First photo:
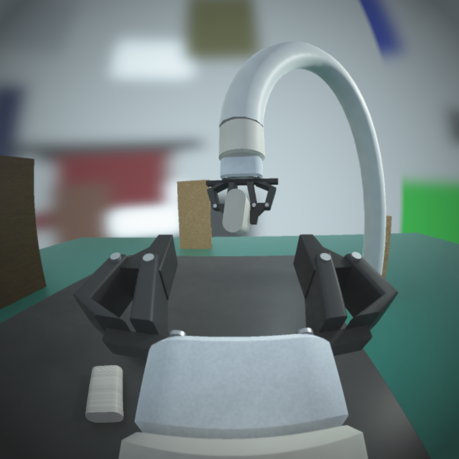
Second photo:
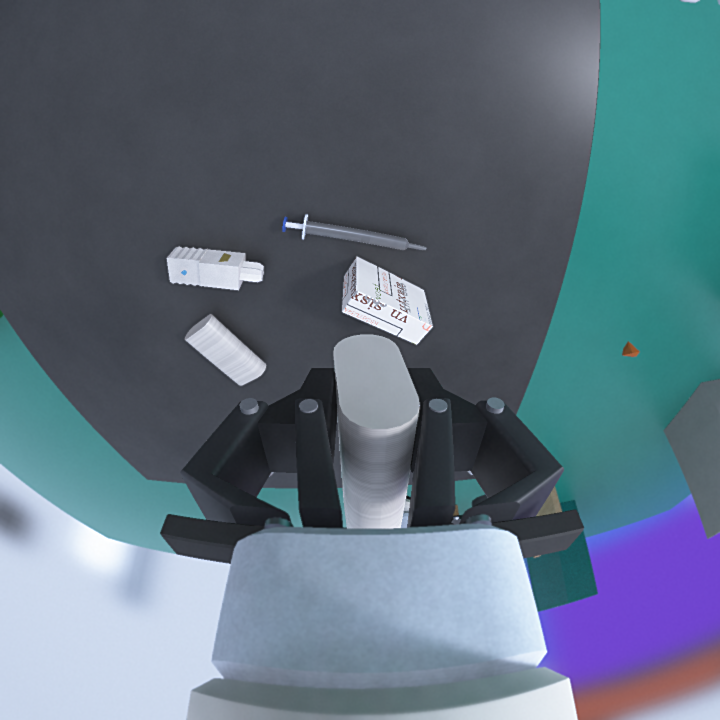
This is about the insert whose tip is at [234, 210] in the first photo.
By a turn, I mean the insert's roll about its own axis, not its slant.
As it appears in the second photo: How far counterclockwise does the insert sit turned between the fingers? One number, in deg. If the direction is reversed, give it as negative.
7.3
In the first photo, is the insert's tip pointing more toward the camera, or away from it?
Toward
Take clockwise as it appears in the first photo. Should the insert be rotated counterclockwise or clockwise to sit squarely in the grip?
Counterclockwise
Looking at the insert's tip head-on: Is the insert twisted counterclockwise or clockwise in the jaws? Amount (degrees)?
Clockwise, 7.3°
